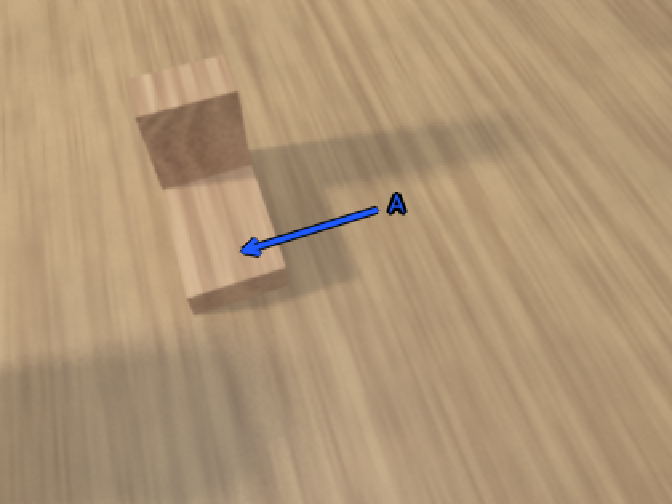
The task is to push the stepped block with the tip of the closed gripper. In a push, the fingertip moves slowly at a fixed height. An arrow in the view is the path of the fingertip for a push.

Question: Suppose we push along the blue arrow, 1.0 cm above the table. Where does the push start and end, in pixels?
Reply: From (375, 210) to (244, 250)

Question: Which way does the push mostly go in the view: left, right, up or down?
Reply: left

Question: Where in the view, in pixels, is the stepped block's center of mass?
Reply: (206, 174)

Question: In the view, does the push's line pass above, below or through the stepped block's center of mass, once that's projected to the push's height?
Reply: Below it

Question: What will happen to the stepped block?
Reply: It slides, and turns clockwise by about 20° (seen from above).
